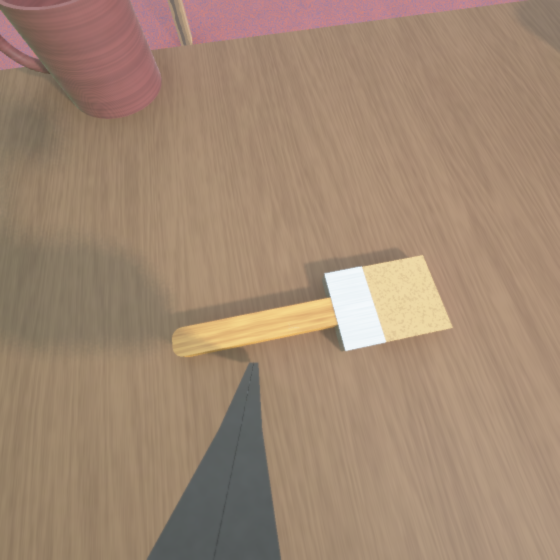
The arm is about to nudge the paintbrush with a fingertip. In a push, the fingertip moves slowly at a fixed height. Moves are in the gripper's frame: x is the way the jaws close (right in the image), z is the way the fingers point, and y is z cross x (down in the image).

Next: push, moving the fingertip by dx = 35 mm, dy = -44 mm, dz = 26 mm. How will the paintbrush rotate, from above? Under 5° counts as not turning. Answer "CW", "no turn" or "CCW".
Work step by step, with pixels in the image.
The push goes from (254, 366) to (306, 287).
In the image, it goes mostly up.
The center of mass is at (336, 311).
The push's line passes left of the center of mass.
Pushing up, left of the center of mass, turns it clockwise.
Answer: CW

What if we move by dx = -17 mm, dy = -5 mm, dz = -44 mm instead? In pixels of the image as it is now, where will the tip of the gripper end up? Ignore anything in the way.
(208, 407)

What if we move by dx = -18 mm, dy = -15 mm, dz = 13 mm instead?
(227, 335)

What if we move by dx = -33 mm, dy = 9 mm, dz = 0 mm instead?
(203, 379)

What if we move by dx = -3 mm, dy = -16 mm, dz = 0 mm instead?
(247, 343)

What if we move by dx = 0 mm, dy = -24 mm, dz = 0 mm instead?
(252, 330)
